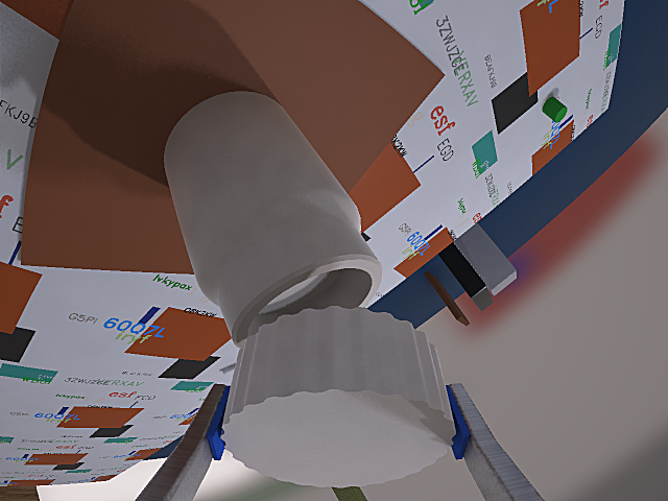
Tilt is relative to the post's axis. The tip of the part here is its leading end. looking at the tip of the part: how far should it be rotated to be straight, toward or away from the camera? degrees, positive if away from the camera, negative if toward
-27°

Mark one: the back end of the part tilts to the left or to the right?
left

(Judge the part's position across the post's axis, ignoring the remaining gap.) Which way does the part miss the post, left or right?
left

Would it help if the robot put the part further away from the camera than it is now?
Yes

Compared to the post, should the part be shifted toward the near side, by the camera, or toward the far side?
Toward the far side, 4.3 mm.
